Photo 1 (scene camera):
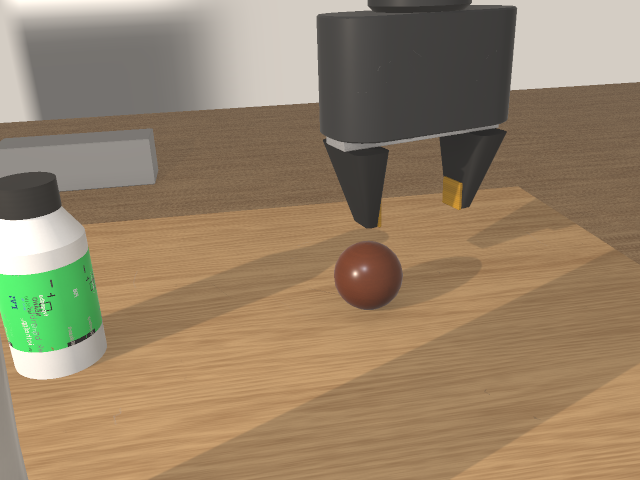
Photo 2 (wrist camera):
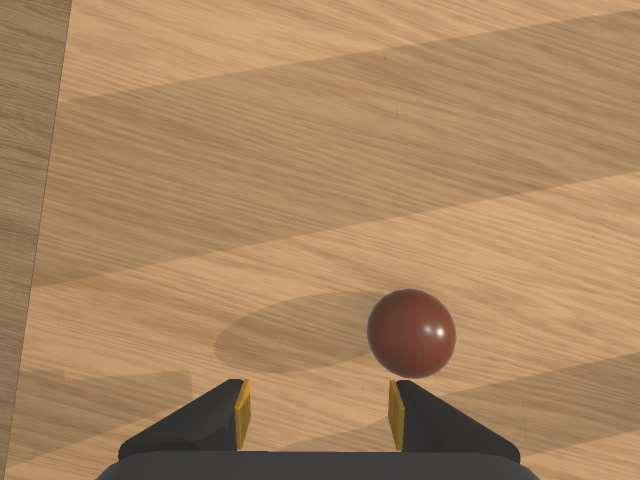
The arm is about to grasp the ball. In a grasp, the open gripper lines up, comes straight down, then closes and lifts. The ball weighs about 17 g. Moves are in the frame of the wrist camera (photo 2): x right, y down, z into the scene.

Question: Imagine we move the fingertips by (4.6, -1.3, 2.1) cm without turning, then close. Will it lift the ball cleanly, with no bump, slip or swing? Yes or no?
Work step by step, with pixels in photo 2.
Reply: Open fingertips: (363, 347) and (482, 348)
Their height above the table: 1.9 cm
Way in: clear.
The fingers overlap it by 1.9 cm from their tips.
Width at the pads: 3.7 cm
Once gripped, the pads press on it about 5° from head-on.
Weight: about 17 g
Center of mass: (410, 332), 0.7 cm horizontally from the middle of where it's gripped
The pads can hold that.
Answer: Yes

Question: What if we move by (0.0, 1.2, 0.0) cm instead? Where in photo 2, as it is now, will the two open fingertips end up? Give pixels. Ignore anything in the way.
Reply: (250, 427) and (388, 428)

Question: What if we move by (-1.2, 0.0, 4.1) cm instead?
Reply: (242, 360) and (348, 361)

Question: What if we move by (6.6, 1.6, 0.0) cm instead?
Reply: (423, 439) and (561, 440)

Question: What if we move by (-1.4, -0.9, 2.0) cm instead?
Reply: (228, 355) and (348, 356)

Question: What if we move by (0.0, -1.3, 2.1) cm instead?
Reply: (260, 347) and (379, 348)

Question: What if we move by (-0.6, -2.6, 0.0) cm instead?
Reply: (235, 329) and (373, 330)

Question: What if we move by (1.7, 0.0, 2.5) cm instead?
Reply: (299, 372) and (415, 373)

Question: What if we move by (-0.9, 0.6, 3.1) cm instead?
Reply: (245, 381) and (357, 382)
